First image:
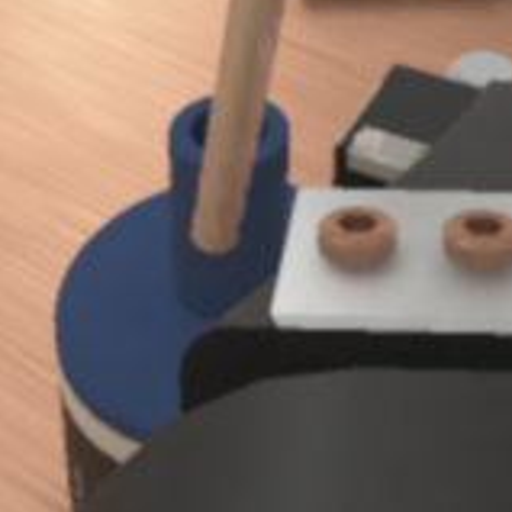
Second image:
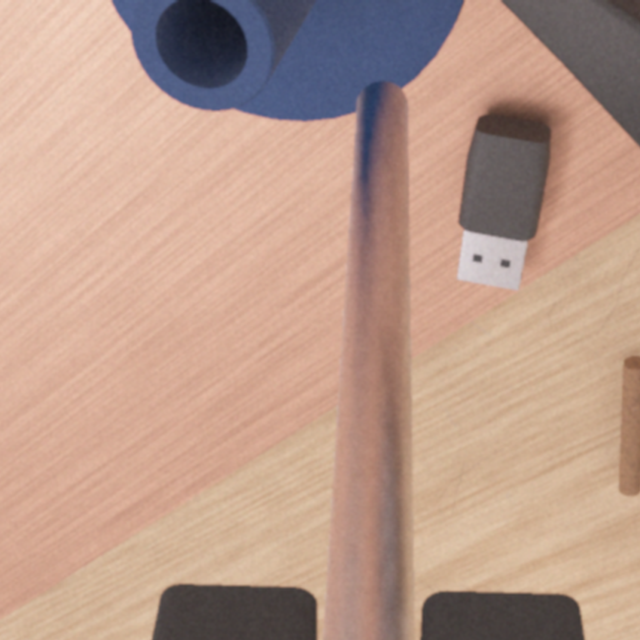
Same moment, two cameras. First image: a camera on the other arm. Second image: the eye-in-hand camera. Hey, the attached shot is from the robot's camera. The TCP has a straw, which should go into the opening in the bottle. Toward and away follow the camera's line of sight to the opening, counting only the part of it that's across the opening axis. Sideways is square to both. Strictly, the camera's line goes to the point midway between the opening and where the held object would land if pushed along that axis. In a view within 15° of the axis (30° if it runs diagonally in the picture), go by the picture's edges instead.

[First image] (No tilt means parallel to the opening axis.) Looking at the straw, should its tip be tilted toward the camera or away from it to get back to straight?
toward
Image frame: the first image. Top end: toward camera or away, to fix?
away
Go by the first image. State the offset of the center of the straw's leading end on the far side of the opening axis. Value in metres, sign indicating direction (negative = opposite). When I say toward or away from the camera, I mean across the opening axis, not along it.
-0.0238
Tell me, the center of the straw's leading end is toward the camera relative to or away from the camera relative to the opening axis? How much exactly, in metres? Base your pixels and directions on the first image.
toward, 0.0238 m
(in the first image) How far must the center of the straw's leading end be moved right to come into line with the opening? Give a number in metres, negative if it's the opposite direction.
0.0020
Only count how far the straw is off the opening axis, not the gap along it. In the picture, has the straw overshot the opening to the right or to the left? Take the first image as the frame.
It has overshot to the left.
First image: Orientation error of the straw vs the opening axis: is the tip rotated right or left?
left
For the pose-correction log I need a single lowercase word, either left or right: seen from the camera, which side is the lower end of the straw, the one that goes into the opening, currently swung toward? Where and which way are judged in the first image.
left
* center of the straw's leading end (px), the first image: [215, 233]
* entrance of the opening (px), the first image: [229, 128]
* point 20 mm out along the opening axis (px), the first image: [229, 19]
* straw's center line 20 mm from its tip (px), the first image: [233, 134]
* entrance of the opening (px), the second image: [201, 43]
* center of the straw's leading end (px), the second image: [382, 106]
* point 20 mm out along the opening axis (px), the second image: [149, 118]
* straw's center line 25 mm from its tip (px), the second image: [380, 194]
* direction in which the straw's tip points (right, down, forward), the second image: [0.02, -0.57, 0.82]
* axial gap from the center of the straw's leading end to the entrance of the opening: 0.0015 m
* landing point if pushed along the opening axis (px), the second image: [384, 100]
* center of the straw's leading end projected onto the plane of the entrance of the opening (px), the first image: [215, 241]
